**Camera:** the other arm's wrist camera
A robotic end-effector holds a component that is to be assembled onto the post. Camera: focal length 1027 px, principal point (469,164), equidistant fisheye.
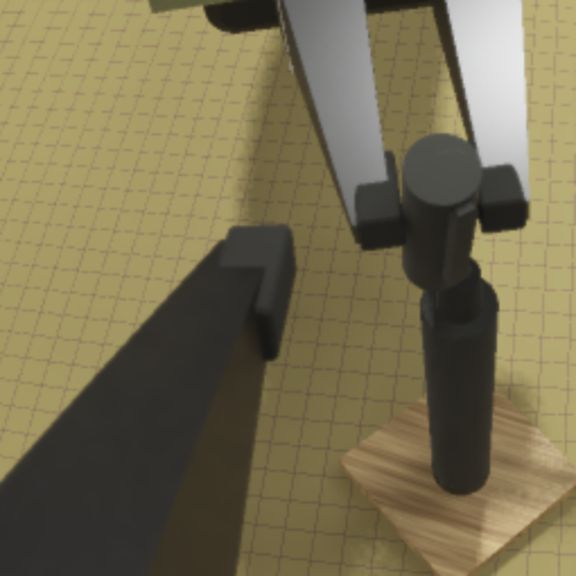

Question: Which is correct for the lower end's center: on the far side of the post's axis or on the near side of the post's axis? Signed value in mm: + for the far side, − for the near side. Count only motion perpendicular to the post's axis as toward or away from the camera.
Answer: -3.4
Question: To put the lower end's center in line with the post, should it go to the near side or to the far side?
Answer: Far side
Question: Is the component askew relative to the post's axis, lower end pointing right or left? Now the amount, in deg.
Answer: 3° left
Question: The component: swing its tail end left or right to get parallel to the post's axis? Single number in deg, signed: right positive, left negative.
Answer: -3
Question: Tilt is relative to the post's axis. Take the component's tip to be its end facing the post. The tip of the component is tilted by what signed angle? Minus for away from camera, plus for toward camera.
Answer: -11°
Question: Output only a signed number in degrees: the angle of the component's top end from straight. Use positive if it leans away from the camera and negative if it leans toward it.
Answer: -11
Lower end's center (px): (434,261)
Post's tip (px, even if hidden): (458,250)
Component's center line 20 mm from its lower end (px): (437,222)
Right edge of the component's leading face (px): (466,261)
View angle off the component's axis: 21°
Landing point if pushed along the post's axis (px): (434,265)
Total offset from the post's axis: 6.0 mm
